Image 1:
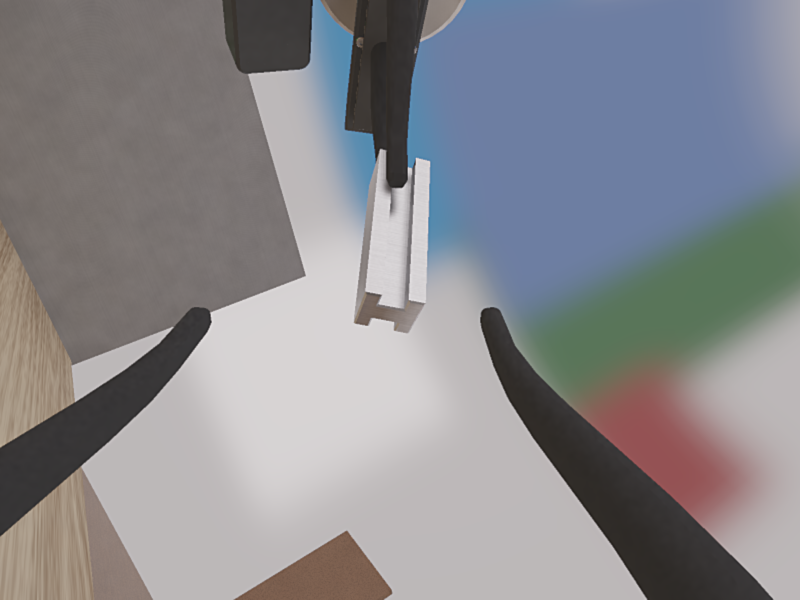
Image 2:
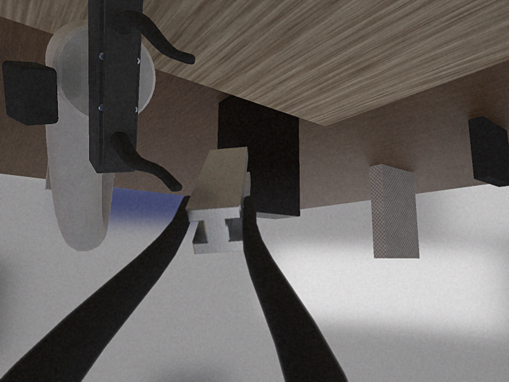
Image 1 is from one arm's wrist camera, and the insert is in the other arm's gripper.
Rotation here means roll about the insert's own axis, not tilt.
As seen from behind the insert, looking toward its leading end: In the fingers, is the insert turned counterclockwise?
yes

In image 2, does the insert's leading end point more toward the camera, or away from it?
away

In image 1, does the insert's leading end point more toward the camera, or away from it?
toward

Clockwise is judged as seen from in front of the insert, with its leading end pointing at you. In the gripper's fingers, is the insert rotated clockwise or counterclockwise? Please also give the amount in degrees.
5° clockwise
